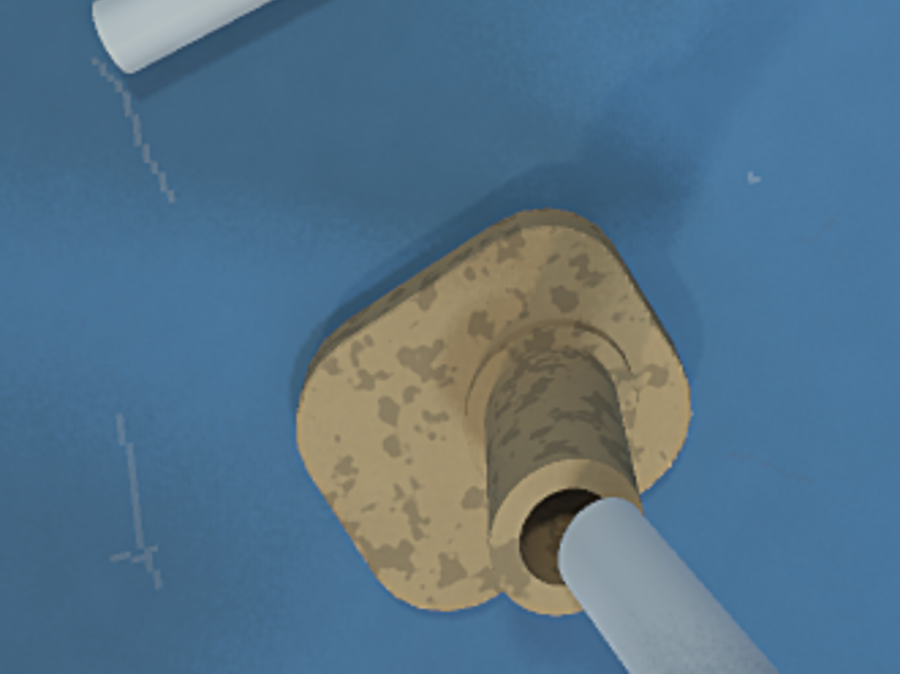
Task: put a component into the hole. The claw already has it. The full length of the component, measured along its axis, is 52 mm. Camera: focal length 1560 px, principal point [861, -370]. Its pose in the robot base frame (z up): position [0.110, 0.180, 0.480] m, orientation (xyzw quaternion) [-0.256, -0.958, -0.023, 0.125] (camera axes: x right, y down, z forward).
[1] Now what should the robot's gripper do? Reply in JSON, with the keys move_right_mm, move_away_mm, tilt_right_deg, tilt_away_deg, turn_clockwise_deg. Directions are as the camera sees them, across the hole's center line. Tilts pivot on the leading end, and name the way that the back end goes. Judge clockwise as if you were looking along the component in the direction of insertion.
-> {"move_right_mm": -2.9, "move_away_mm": -0.2, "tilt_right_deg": -16, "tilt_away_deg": -1, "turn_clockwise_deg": 0}

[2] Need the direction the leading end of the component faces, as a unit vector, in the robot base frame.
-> [0.25, -0.12, -0.96]

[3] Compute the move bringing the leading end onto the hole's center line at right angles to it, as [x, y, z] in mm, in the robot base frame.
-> [2.6, -1.3, 0.0]

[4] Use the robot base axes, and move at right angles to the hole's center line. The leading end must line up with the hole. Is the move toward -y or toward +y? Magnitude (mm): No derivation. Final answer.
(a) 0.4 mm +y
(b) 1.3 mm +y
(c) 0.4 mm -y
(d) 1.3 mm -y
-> d

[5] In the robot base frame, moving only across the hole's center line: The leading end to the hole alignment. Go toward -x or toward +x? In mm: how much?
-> +x, 2.6 mm

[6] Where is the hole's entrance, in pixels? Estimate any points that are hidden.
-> [568, 536]

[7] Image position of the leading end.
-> [602, 546]

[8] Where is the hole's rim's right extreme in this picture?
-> [615, 523]

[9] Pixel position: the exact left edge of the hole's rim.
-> [519, 550]

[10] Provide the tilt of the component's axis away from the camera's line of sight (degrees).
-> 34°

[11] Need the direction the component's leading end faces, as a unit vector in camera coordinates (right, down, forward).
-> [-0.51, 0.04, 0.86]

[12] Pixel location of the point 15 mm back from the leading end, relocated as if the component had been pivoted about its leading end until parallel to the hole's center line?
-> [619, 646]

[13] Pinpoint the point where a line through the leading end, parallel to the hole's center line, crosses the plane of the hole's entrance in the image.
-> [599, 530]
